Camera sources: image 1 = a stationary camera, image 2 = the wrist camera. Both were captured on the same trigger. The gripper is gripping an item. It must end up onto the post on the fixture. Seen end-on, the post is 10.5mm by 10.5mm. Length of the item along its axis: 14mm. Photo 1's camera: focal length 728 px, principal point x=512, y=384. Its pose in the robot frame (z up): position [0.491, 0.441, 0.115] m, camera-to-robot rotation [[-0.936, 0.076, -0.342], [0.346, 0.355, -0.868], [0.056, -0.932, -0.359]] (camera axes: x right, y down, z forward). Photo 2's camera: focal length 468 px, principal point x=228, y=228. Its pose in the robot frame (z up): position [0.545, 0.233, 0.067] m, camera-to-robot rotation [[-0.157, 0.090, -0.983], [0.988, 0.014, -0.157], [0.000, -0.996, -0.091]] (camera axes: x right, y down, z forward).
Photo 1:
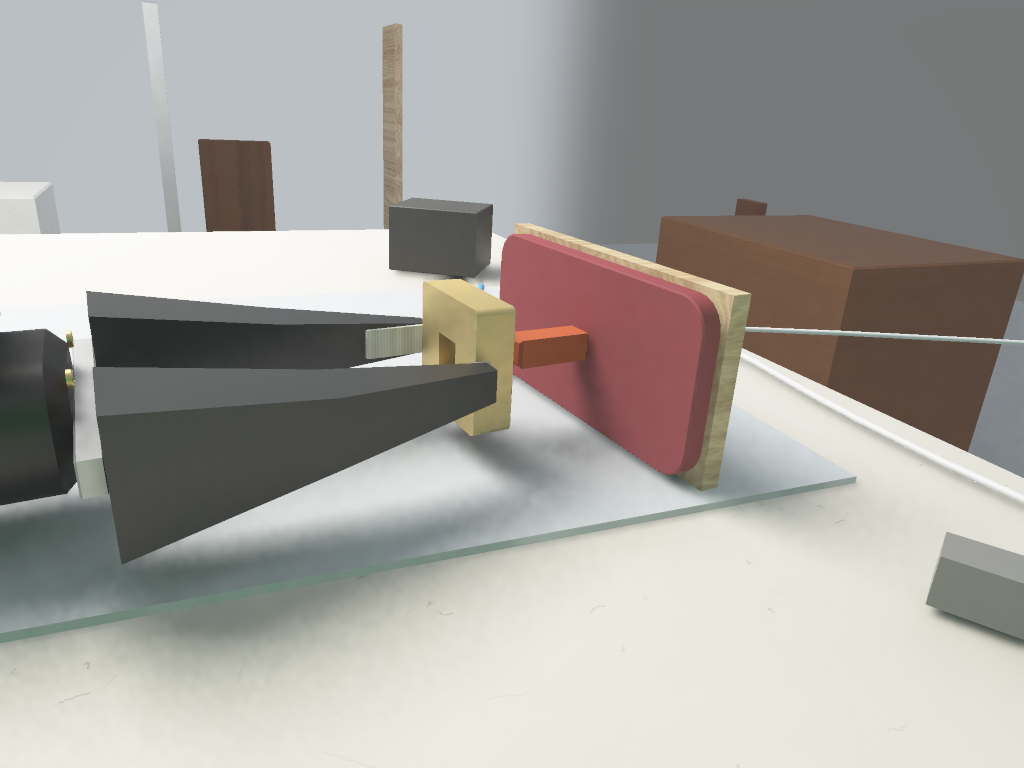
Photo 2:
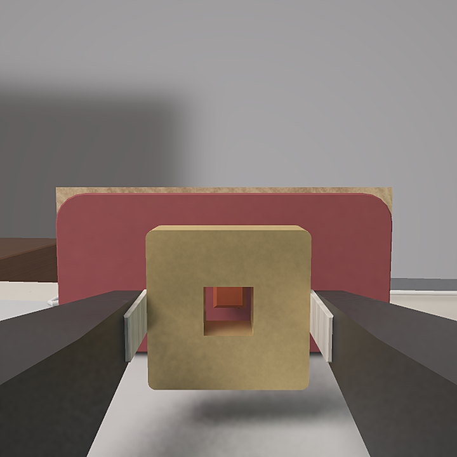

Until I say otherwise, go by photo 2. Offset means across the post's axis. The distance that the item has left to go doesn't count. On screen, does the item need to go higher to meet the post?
No

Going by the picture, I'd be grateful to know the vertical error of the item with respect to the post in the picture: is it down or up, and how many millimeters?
Up, 1.0 mm

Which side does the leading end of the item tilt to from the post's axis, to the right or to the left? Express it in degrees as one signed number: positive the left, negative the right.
0

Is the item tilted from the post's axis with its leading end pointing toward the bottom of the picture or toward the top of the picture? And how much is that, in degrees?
0°
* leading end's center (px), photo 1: x=483, y=351
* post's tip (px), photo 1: x=512, y=350
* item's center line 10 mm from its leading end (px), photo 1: x=457, y=354
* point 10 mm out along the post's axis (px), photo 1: x=488, y=353
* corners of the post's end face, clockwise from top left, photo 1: x=507, y=336, x=519, y=343, x=517, y=365, x=506, y=358
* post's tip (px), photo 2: x=229, y=292
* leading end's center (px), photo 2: x=228, y=298
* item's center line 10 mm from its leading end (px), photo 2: x=228, y=307
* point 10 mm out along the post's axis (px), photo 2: x=229, y=300
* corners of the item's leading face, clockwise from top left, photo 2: x=153, y=225, x=303, y=225, x=300, y=369, x=156, y=369
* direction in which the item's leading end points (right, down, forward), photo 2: [0.00, -0.10, 1.00]
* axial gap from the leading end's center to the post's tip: 11.8 mm
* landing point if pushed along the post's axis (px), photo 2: x=228, y=289
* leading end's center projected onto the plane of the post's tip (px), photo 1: x=512, y=347
